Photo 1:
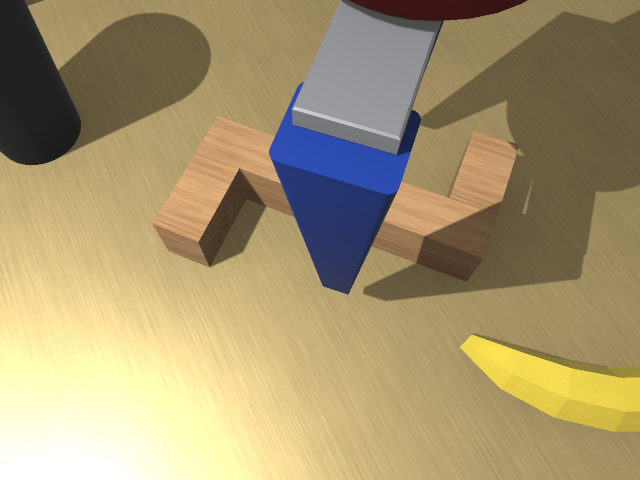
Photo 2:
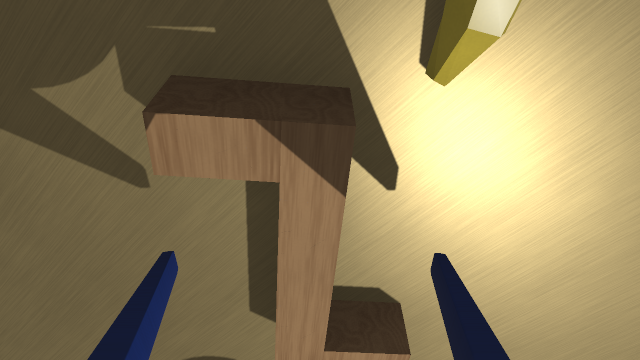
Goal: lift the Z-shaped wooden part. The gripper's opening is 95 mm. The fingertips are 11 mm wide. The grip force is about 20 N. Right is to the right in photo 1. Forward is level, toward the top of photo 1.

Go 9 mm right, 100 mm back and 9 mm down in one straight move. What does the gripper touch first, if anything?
The Z-shaped wooden part
